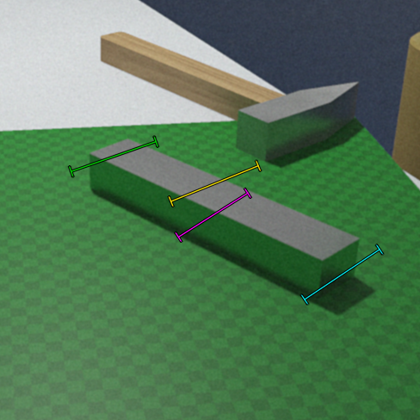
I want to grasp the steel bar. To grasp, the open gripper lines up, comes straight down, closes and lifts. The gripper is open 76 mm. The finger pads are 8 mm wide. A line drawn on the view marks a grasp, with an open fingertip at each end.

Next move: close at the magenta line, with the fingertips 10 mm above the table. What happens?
It's held firmly, and lifts cleanly.
